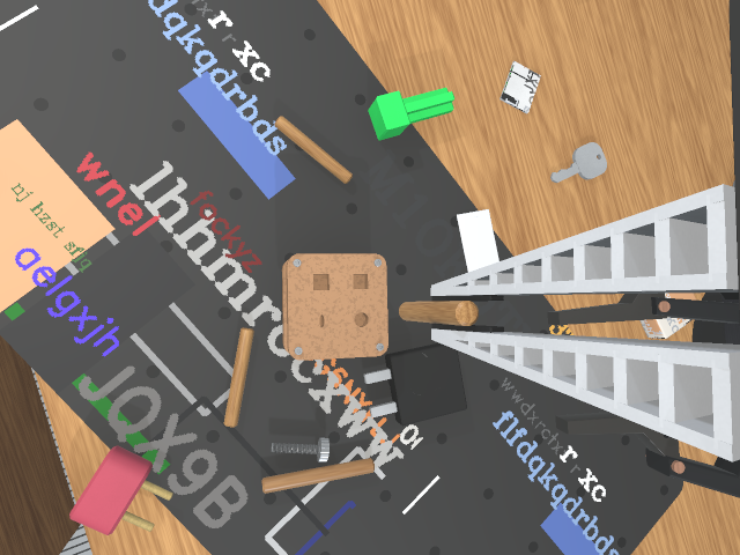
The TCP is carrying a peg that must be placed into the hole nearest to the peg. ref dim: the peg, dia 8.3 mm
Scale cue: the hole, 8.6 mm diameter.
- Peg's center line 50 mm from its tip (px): (455, 312)
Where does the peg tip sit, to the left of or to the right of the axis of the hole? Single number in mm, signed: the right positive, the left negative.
0.2
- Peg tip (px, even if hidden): (407, 311)
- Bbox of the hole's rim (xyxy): [354, 312, 368, 327]
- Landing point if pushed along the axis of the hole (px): (361, 309)
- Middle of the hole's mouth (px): (361, 319)
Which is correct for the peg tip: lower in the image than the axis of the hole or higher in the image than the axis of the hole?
Higher
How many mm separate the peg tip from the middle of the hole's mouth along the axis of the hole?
Unclear when looking along the axis: roughly 63 to 94 mm. A look from the side would help.
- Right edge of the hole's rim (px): (368, 319)
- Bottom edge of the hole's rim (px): (361, 327)
